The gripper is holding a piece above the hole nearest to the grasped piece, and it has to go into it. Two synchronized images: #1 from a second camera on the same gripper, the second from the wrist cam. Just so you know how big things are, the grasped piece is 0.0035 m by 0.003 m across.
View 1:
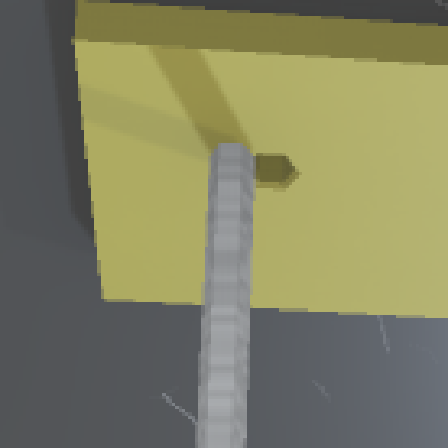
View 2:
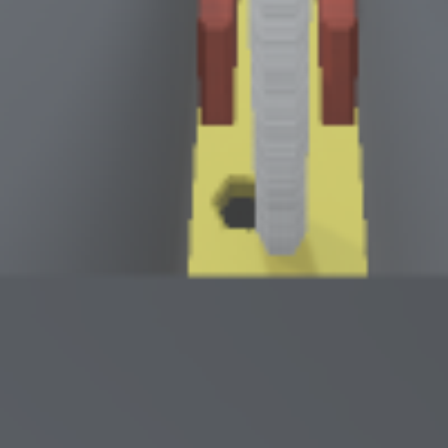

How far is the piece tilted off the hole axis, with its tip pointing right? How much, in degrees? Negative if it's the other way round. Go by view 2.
0

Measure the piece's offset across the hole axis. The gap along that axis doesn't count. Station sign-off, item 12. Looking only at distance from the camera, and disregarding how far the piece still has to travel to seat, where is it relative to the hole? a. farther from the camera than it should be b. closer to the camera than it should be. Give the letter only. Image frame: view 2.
b

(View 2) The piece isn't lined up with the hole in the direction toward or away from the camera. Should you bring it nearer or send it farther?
Farther
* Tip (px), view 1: (232, 155)
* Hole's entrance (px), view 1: (270, 171)
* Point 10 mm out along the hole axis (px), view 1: (266, 280)
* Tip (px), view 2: (281, 232)
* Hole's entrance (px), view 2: (242, 203)
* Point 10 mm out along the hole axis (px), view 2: (241, 154)
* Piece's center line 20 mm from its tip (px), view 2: (280, 137)
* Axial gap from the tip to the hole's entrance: 0.2 mm
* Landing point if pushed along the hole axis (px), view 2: (281, 233)
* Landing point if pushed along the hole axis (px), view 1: (232, 153)

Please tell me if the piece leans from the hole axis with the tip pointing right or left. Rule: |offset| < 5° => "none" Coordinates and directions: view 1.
none
